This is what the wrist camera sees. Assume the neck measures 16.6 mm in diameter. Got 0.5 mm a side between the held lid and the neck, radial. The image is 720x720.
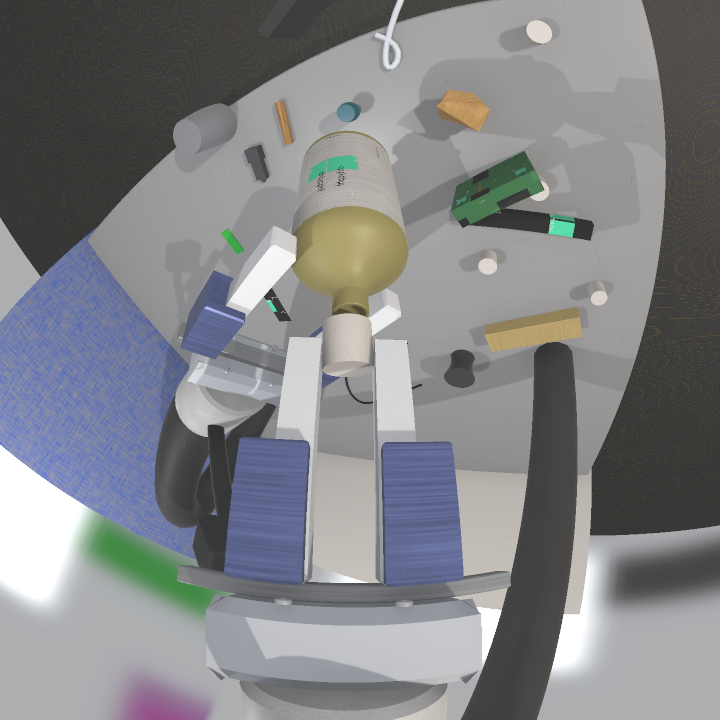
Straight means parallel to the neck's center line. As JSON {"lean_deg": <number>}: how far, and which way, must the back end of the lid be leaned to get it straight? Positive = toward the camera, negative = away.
{"lean_deg": 6.6}

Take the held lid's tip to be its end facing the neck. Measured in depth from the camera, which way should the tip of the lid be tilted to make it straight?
Away from the camera

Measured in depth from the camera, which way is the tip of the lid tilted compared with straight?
Toward the camera

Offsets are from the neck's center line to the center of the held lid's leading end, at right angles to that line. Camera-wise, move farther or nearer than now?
Nearer

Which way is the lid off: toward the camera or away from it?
Away from the camera, 3 mm.

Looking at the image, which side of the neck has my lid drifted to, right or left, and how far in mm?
Left, 2 mm

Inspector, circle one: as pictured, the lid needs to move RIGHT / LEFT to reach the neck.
Right

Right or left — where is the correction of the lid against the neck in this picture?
Right
